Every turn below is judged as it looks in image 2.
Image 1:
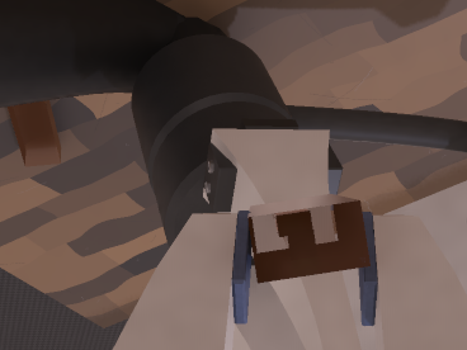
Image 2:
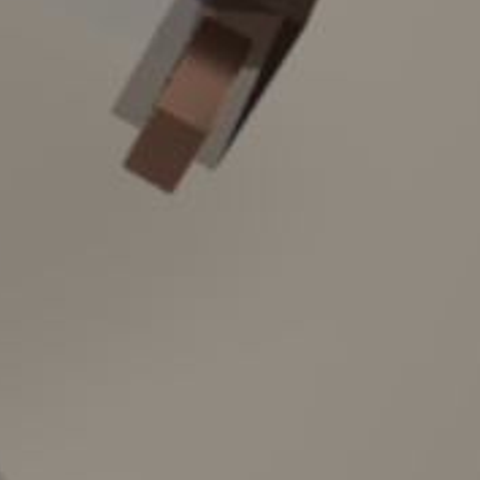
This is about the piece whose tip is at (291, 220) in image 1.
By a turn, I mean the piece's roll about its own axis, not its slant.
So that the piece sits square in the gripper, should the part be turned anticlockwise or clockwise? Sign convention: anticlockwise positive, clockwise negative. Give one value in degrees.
9.1

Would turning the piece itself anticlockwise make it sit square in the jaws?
yes
